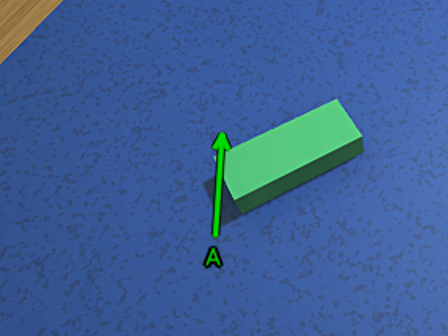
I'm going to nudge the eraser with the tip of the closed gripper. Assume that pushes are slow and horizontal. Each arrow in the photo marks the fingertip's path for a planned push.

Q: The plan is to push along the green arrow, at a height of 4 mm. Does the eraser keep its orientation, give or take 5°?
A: No
